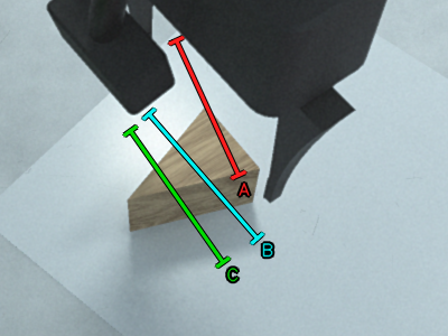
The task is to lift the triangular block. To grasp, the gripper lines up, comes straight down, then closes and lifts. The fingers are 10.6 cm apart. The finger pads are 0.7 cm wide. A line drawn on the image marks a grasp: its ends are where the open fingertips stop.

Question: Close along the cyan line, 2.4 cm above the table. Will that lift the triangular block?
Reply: Yes
